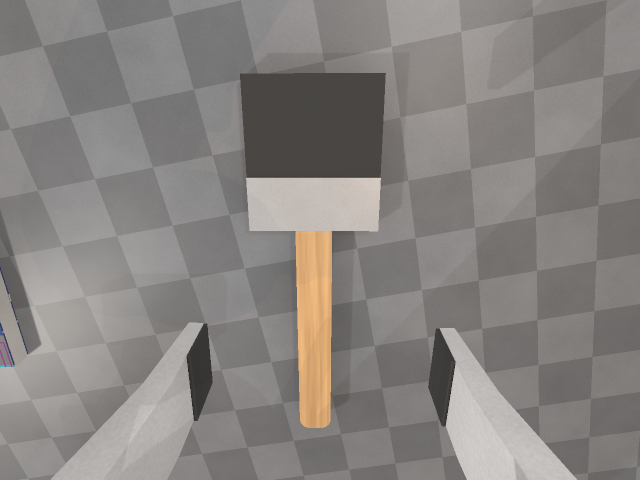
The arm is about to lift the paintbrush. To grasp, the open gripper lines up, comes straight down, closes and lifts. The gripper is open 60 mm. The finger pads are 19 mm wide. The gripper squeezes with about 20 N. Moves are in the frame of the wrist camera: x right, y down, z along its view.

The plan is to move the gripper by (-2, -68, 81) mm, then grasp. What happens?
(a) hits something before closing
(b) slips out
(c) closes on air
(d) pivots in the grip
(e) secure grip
a

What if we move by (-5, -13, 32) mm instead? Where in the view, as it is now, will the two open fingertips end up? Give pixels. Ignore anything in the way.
(222, 289) and (392, 292)

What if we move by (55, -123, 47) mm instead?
(383, 3) and (538, 5)
